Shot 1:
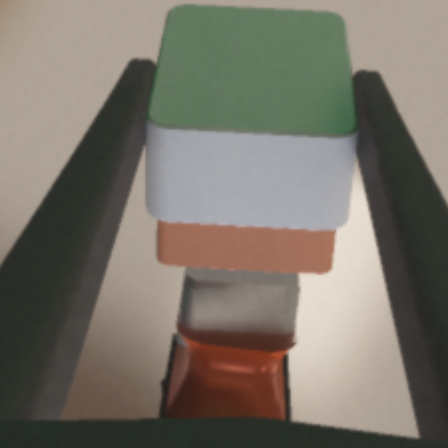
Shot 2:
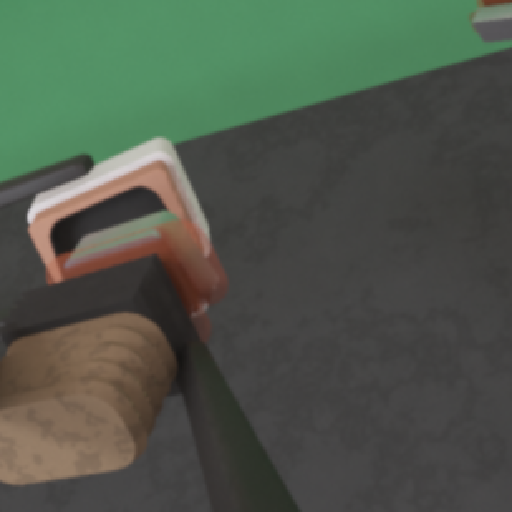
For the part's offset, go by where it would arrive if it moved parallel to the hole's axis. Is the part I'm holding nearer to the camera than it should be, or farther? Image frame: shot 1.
It's farther than it should be.

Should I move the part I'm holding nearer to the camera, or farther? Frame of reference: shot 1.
I should move it nearer.

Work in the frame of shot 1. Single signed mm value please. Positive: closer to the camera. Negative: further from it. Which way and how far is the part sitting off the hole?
-7.1

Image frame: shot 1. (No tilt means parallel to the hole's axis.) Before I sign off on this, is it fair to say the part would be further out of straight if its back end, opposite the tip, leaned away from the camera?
No

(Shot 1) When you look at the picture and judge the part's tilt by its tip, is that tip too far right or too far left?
The tip is too far right.

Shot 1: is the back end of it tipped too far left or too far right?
left
